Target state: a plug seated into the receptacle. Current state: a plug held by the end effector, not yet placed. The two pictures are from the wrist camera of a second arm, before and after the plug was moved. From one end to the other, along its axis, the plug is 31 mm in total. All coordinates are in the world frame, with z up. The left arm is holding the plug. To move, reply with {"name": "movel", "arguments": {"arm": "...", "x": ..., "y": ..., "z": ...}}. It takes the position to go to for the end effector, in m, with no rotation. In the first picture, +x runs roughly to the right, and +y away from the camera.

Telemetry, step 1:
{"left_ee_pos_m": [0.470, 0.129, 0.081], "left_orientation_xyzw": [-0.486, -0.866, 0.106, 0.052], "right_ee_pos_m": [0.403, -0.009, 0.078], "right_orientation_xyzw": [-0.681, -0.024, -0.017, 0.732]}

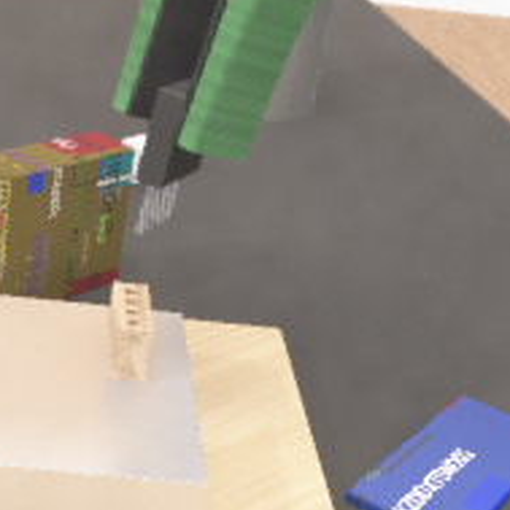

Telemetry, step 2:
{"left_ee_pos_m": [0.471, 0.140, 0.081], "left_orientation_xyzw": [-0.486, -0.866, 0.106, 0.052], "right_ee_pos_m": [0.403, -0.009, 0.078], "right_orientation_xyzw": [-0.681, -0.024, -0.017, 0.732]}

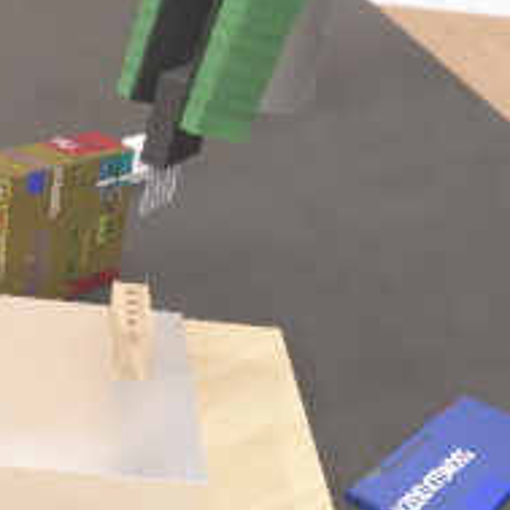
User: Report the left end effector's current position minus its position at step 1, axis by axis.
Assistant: [0.001, 0.011, 0.000]
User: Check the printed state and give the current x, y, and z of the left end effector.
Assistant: [0.471, 0.140, 0.081]
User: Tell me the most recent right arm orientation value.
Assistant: [-0.681, -0.024, -0.017, 0.732]
